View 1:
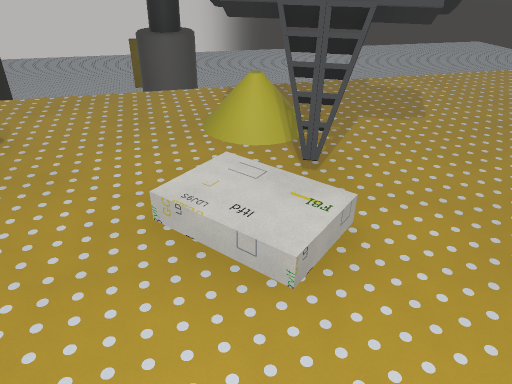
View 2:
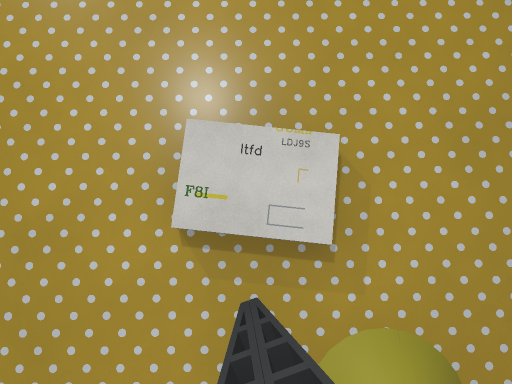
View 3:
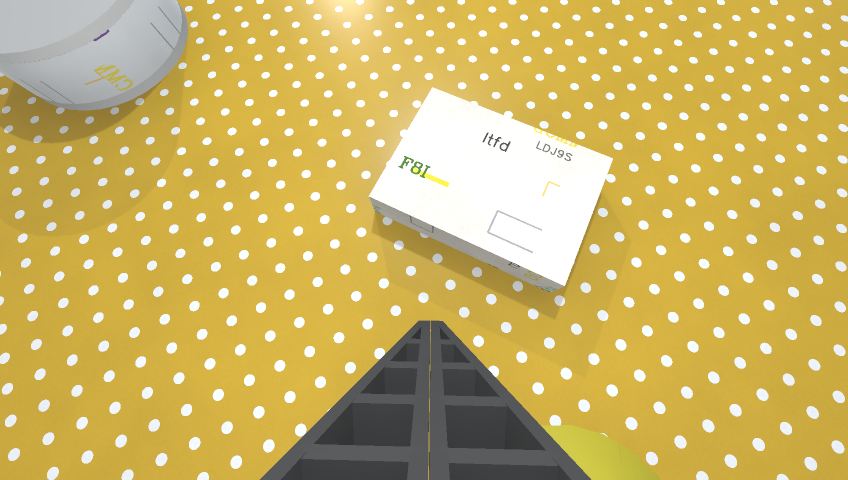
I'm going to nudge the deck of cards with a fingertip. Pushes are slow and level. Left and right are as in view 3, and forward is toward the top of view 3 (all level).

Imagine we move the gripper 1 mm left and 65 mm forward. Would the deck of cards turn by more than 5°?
Yes

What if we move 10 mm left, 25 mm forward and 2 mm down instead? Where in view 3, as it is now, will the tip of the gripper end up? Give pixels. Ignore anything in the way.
(406, 265)

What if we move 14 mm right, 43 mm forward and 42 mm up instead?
(478, 175)
